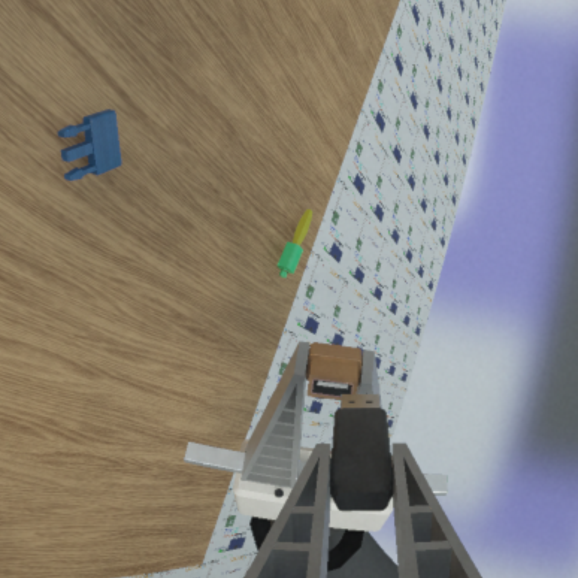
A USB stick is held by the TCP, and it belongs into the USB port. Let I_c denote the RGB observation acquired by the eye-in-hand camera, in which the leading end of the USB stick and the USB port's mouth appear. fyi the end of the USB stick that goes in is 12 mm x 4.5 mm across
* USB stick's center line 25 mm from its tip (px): [361, 441]
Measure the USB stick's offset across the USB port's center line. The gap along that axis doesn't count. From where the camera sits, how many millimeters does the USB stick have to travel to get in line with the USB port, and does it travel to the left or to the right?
9.0 mm, to the left
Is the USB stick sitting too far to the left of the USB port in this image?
No
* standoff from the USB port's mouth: 4.3 mm
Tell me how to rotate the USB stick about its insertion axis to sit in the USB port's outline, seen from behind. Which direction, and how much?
Clockwise, 8 degrees
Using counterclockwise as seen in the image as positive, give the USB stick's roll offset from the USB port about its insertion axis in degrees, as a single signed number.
8
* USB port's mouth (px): [332, 388]
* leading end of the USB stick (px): [360, 399]
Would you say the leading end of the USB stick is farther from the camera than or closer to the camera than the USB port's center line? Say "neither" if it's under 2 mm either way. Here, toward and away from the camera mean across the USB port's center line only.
neither
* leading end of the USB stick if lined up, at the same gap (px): [331, 394]
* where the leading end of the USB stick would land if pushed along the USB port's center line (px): [360, 393]
